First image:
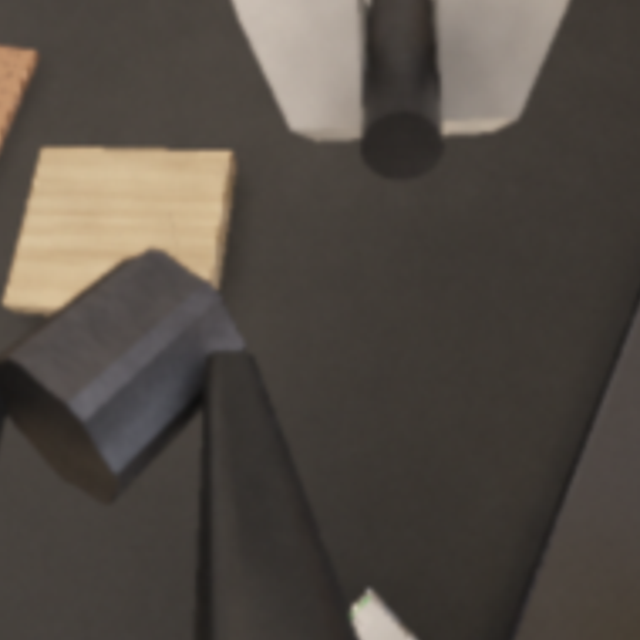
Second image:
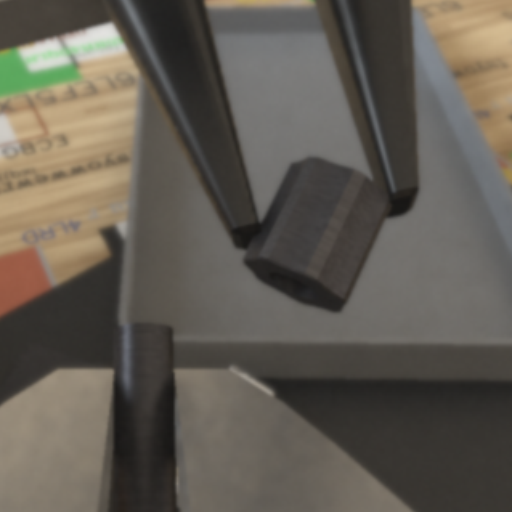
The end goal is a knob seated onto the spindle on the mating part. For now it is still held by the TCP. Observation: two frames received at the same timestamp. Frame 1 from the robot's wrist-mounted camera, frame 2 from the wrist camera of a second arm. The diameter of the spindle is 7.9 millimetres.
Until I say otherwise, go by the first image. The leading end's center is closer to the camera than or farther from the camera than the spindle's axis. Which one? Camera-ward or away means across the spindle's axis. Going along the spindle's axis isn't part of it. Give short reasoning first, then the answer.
The first image: leading end at (182, 314), spindle at (401, 147)
The second image: leading end at (293, 285), spindle at (143, 329)
Let g be the gap along the axis, d the offset away from the first image's camera, and s the offset to the right in the first image
s ≈ -18.7 mm
In the first image it looks 16.5 mm out along the axis: 0.56 g + 0.8 d + 0.19 s = 16.5
In the second image it looks 6.4 mm out along the axis: 0.97 g - 0.22 d - 0.06 s = 6.4
Solving: g = 9.6 mm, d = 18.3 mm
Final answer: Farther

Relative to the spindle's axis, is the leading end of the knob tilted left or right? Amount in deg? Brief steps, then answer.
Leading end at (182, 314)
10 mm back along its center line: (114, 375)
If it were straight, that would be at (159, 392)
The difference has a component of 50.0 px left
At about 10.4 px/mm, that's 50.0 / 10.4 = 4.8 mm
Its back end leans asin(4.8 / 10) = 29° that way, so its leading end points right
Final answer: Right, 29°

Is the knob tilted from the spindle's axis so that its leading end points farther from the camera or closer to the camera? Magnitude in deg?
Closer, 2°

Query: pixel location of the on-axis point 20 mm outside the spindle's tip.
(403, 298)

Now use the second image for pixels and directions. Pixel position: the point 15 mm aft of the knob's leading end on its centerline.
(333, 202)

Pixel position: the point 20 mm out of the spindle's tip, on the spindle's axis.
(142, 190)

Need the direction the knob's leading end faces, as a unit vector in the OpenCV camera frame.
[-0.47, 0.85, -0.26]

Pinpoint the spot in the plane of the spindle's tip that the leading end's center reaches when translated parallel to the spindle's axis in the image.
(298, 349)

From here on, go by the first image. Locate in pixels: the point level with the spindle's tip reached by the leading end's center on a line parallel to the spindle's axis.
(200, 252)

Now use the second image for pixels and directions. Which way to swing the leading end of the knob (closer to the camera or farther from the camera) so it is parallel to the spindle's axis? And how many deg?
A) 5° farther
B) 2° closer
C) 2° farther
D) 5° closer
B

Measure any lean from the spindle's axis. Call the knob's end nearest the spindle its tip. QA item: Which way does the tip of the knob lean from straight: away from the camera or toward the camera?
The tip leans 2° away from the camera.
